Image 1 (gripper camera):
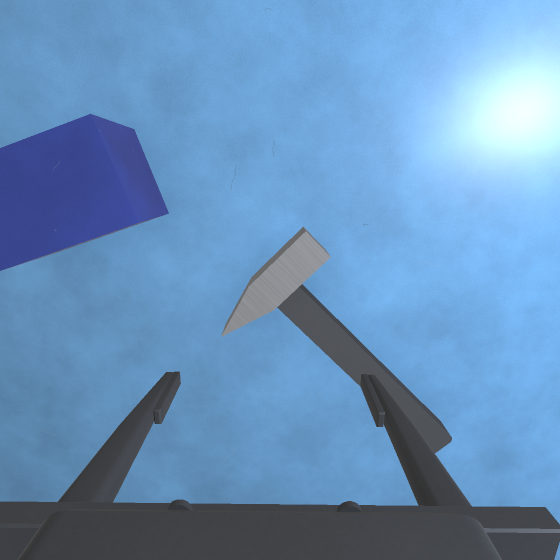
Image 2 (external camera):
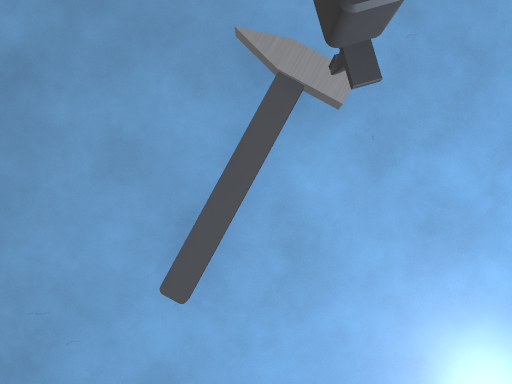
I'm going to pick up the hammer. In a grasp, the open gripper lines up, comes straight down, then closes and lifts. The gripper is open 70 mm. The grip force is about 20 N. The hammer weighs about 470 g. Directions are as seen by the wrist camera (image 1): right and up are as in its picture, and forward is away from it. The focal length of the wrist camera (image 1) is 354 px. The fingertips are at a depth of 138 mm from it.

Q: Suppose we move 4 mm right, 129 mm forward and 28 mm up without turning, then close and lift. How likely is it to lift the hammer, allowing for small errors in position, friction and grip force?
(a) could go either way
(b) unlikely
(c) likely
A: a

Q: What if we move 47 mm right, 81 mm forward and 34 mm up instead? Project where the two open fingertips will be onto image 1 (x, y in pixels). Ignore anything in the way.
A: (294, 285) and (407, 287)

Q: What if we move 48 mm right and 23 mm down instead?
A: (303, 436) and (482, 438)

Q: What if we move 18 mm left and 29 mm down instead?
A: (135, 452) and (315, 454)

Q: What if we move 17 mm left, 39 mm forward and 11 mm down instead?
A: (168, 377) and (308, 379)
